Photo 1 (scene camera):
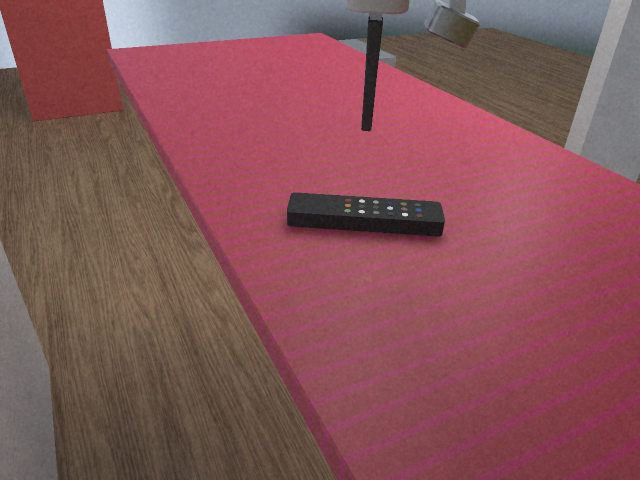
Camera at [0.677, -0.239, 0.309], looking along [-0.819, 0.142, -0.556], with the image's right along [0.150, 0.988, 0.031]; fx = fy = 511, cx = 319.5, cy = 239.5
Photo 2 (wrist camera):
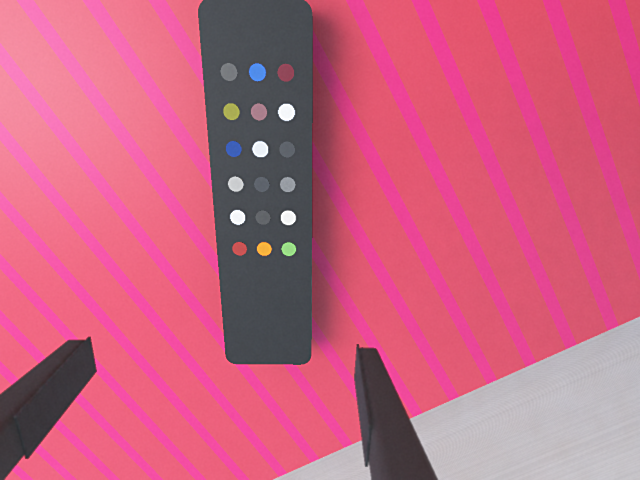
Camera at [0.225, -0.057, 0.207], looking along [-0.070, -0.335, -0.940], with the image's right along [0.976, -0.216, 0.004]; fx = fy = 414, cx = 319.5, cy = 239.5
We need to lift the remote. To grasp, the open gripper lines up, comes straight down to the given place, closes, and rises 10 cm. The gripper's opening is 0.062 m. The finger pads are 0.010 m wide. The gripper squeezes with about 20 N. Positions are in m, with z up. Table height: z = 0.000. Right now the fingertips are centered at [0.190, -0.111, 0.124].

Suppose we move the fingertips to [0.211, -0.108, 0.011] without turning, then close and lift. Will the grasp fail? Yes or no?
Yes

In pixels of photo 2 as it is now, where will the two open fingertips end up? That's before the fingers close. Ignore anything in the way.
[248, 201] and [374, 205]

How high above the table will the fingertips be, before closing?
0.011 m

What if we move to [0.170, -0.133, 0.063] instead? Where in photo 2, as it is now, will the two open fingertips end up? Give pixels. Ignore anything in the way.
[146, 314] and [302, 319]

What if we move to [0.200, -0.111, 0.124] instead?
[133, 346] and [396, 353]
